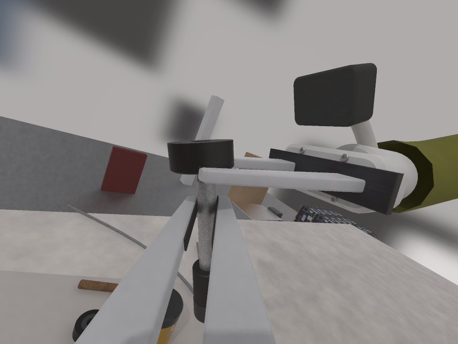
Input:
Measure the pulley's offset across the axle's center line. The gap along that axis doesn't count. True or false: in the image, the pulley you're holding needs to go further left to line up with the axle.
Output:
False
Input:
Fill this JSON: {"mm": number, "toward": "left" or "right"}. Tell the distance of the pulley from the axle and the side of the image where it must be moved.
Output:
{"mm": 1.6, "toward": "right"}
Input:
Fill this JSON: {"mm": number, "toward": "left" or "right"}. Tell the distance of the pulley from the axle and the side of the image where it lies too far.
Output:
{"mm": 1.6, "toward": "left"}
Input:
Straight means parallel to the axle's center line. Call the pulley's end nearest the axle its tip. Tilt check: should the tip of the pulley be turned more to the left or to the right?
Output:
left
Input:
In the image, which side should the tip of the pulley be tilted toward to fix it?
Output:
Left
